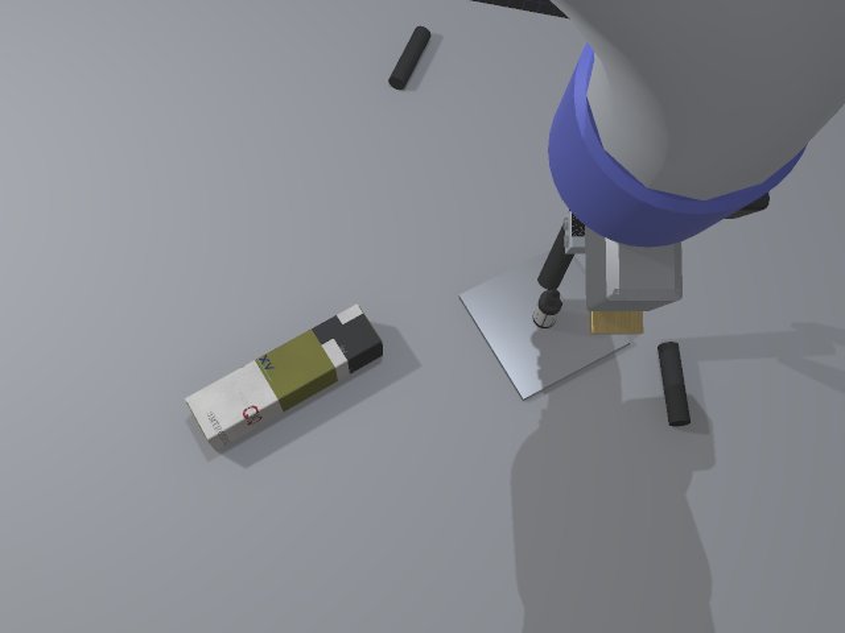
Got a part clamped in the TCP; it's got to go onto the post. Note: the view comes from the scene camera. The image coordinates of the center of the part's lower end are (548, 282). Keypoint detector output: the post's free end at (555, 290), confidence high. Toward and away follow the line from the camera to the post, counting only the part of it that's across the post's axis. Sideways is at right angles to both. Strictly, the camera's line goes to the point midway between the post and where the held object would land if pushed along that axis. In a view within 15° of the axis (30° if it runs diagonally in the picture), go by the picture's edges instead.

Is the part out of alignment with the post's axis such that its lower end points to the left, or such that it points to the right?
left
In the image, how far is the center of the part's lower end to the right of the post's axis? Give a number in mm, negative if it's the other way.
-5.8
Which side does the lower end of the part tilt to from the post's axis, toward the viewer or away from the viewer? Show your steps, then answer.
Lower end at (548, 282)
20 mm back along its center line: (559, 258)
If it were straight, that would be at (554, 267)
The difference has a component of 11.9 px away from the viewer
At about 1.54 px/mm, that's 11.9 / 1.54 = 7.7 mm
Its tail end leans asin(7.7 / 20) = 23° that way, so its lower end points toward the viewer
Answer: toward
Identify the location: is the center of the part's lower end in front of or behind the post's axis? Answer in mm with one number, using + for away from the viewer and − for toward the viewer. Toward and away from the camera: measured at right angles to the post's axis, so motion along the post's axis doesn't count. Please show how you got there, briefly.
Lower end at (548, 282), post at (555, 290)
Gap along the axis ≈ 20.1 mm
Pushed straight on, it lands at (542, 296)
Its miss has a component of 10.1 px toward the viewer
Scale that way ≈ 1.46 px/mm
Offset = 10.1 / 1.46 = 6.9 mm
Answer: -6.9
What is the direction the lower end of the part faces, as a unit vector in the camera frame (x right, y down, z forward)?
[-0.22, 0.66, 0.72]
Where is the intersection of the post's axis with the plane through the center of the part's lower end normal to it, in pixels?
(561, 276)
